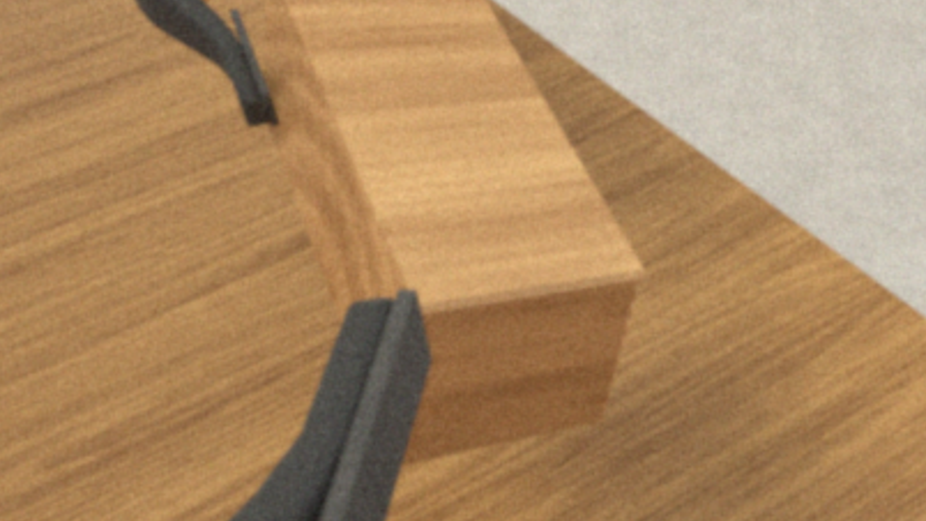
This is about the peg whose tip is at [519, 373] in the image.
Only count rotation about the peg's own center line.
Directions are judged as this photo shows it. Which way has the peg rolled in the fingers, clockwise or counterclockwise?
Clockwise

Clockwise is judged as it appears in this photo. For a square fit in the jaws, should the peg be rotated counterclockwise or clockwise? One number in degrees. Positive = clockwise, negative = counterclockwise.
-15
